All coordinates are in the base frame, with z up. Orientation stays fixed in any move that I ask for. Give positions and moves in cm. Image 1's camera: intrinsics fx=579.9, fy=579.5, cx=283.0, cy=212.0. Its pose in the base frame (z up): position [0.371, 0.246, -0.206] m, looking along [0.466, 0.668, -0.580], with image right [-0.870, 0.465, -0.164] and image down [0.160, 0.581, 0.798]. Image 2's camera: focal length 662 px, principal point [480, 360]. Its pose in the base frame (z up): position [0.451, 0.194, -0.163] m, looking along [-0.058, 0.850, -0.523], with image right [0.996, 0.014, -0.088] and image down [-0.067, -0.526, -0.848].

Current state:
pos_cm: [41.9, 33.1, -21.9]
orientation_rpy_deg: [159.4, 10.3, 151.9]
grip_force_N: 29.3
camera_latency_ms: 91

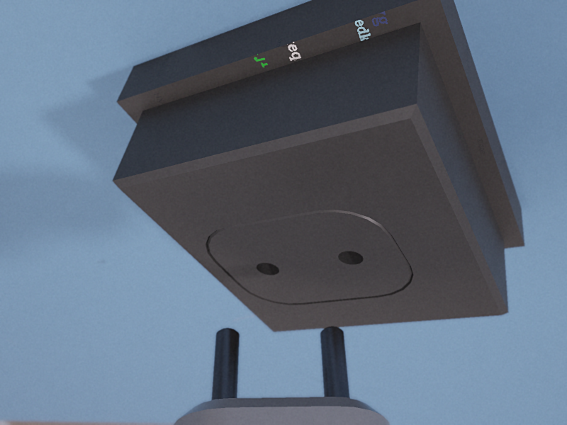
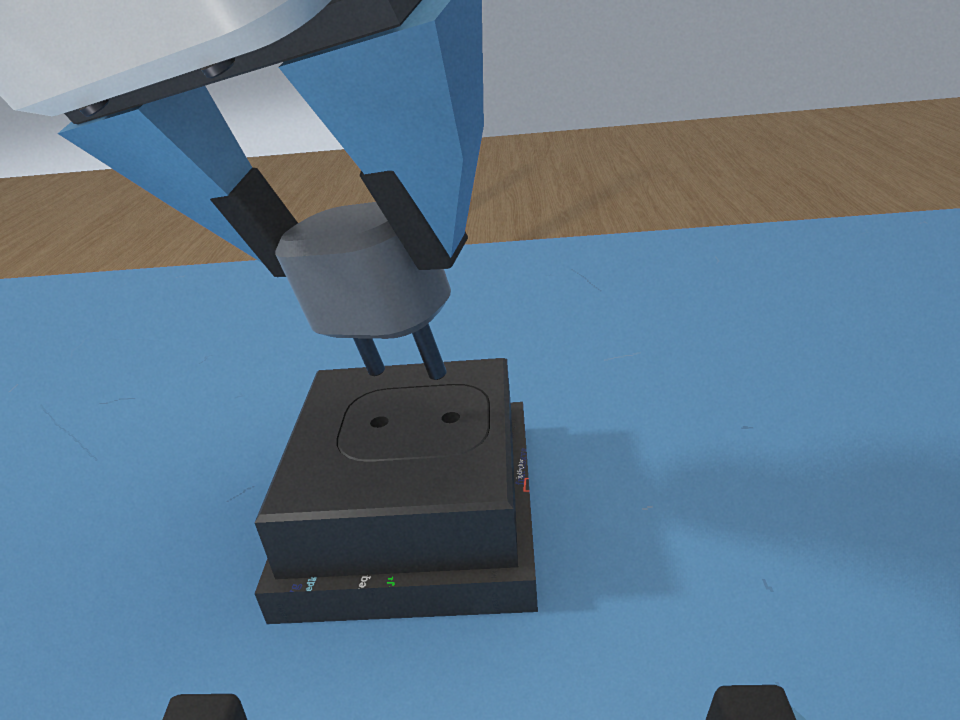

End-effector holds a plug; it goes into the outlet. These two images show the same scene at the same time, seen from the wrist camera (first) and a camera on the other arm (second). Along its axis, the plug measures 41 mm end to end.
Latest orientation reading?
[159.4, 10.3, 151.9]

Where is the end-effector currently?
[41.9, 33.1, -21.9]

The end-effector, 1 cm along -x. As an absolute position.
[40.9, 33.1, -21.9]
